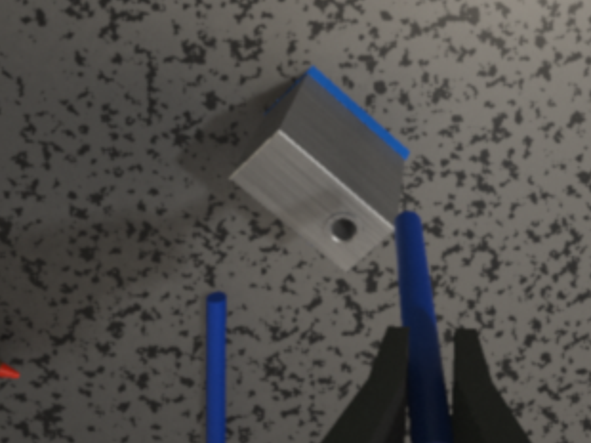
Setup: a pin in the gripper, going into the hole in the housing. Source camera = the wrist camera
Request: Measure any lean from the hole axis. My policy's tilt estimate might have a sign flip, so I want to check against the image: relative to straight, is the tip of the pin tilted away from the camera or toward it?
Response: The tip is tilted away from the camera.

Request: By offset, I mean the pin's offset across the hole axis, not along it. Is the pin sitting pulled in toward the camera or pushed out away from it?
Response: Pulled in toward the camera, 30 mm.

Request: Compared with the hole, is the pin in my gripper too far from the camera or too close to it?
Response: It's too close to the camera.

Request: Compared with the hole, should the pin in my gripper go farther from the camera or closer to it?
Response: It should go farther from the camera.

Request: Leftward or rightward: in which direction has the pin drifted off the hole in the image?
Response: Rightward

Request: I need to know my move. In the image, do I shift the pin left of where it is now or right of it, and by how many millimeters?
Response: Left of it, 19 mm

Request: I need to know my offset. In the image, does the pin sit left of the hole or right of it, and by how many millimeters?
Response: Right of it, 19 mm

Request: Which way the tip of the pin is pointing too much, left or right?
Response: It points too much to the left.

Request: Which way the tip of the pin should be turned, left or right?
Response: It should be turned to the right.

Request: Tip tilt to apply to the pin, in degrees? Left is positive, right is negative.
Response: -6°
